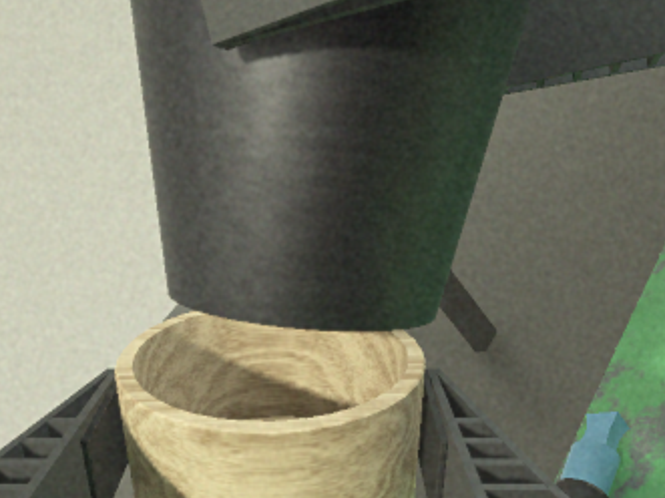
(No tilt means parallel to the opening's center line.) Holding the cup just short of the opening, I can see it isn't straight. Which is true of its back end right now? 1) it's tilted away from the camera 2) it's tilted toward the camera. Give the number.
1

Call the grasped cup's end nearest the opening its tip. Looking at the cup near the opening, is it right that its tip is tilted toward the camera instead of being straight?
Yes

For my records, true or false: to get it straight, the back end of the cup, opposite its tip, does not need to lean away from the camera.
True

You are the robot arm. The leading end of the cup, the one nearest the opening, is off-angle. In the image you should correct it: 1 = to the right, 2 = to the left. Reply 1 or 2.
1

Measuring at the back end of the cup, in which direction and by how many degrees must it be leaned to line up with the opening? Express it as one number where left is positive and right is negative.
+6°

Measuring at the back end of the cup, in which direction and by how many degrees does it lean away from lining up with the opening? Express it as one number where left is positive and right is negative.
-6°

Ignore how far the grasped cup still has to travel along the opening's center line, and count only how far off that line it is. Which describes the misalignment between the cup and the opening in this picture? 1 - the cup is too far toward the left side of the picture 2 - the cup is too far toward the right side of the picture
2

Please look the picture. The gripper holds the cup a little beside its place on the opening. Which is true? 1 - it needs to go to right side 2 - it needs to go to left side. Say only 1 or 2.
2
